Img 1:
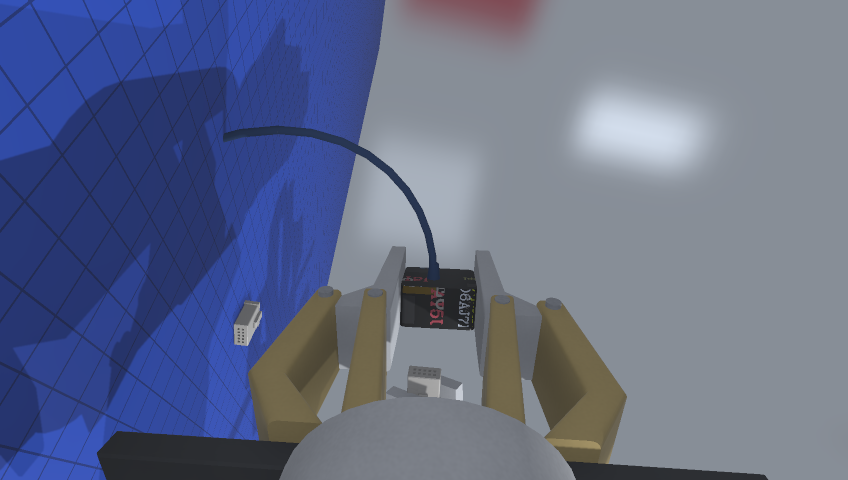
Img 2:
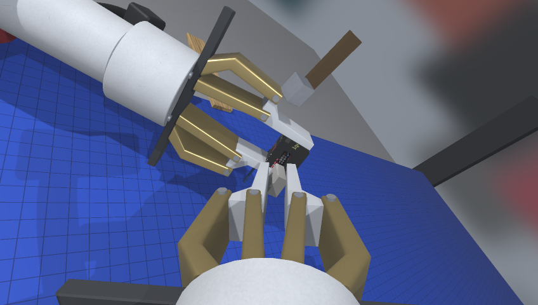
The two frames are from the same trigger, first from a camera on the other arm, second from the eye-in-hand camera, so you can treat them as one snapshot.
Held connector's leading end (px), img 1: (424, 372)
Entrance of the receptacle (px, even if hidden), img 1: (431, 316)
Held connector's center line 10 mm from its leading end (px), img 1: (423, 390)
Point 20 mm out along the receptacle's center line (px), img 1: (429, 362)
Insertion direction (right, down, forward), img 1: [0.04, -0.97, -0.24]
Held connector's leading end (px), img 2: (275, 171)
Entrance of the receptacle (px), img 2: (283, 159)
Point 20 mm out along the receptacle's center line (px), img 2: (282, 171)
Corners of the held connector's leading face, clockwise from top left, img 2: (276, 162), (284, 166), (274, 180), (266, 176)
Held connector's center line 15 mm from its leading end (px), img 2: (277, 185)
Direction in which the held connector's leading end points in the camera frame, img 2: [-0.07, -0.50, 0.86]
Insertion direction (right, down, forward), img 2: [0.10, -0.40, 0.91]
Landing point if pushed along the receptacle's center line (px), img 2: (277, 158)
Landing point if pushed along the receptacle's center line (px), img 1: (426, 321)

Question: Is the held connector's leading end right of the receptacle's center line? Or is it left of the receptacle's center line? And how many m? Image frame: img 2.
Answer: Left, 0.005 m

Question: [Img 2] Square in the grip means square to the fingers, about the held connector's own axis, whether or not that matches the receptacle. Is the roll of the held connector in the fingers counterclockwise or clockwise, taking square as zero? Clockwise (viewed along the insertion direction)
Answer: Clockwise

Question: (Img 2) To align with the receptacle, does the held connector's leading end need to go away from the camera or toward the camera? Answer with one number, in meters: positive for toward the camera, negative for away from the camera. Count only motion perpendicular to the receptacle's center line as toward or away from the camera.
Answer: 0.000

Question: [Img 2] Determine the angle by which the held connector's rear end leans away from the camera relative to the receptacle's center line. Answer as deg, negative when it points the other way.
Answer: +6

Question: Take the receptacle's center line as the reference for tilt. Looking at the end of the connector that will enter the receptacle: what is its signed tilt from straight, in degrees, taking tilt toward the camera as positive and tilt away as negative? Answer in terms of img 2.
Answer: 6°

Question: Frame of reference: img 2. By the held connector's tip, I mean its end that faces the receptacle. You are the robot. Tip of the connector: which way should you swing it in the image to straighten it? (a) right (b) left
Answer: a

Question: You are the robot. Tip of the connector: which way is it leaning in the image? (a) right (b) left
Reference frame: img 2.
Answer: b

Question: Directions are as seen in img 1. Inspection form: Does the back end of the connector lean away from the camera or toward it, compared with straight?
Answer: The back end leans 12° away from the camera.

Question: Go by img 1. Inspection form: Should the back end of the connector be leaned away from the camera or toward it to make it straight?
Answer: The back end should be leaned 12° toward the camera.
